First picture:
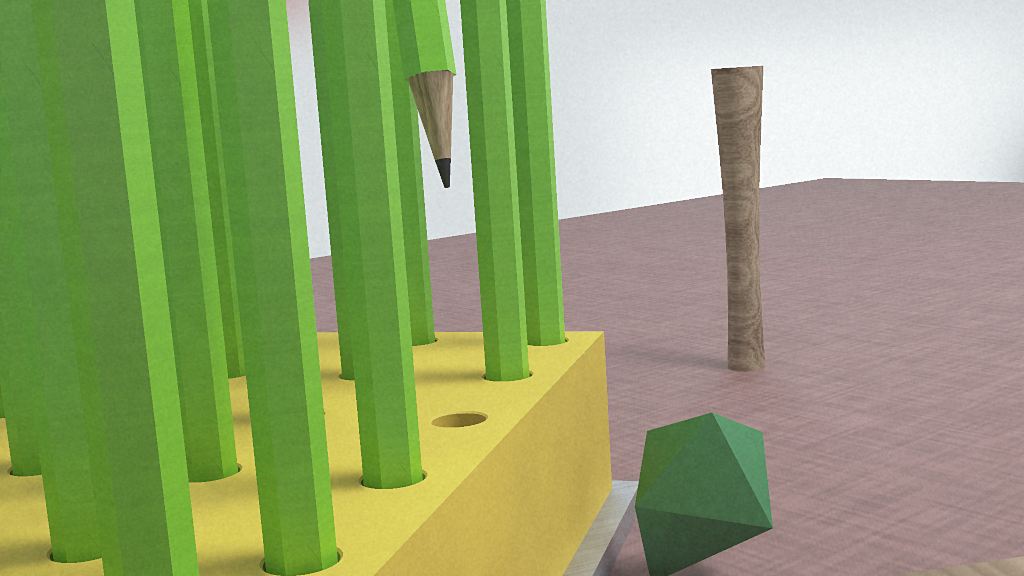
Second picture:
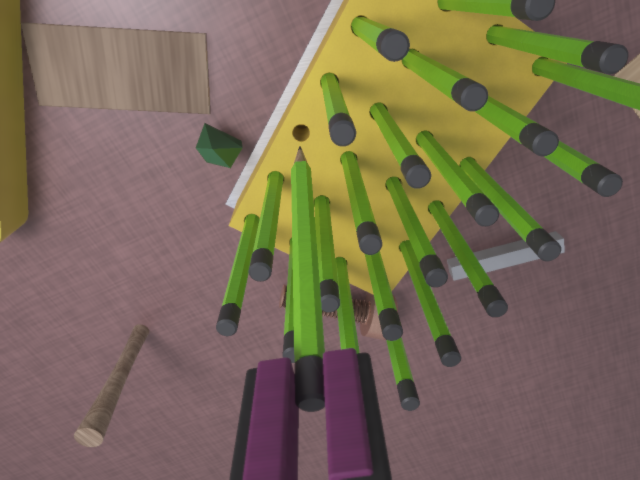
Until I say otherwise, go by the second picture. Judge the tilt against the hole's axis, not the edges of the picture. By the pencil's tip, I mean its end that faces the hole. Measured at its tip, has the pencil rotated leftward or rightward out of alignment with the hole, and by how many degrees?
Leftward, 2°
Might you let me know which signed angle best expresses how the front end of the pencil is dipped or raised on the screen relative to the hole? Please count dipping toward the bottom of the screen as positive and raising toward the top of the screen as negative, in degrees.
-14°
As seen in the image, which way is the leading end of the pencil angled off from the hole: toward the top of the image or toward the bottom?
top
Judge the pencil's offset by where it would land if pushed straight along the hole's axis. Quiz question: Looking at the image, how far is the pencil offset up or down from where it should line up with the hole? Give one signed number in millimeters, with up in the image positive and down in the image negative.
+4.7 mm
